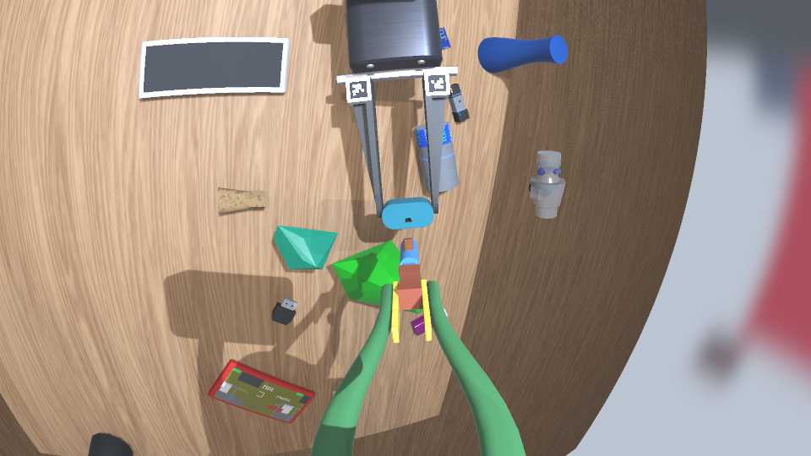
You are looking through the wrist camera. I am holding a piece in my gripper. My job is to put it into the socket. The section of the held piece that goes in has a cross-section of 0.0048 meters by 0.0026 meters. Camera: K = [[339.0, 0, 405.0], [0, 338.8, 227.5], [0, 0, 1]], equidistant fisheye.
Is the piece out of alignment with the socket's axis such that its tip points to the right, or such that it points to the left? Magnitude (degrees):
0°
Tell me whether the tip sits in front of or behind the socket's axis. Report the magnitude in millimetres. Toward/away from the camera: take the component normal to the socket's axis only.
0.0 mm
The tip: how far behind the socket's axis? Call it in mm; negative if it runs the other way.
0.0
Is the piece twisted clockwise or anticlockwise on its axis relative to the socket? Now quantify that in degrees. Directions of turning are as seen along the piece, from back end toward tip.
Unclear from this view: probably between 26° clockwise and 10° anticlockwise. A closer look or another angle would help.
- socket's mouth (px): [408, 220]
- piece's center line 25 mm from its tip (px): [409, 256]
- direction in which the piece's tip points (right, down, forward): [0.00, -0.31, 0.95]
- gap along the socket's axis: 40.1 mm
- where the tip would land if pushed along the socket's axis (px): [408, 220]
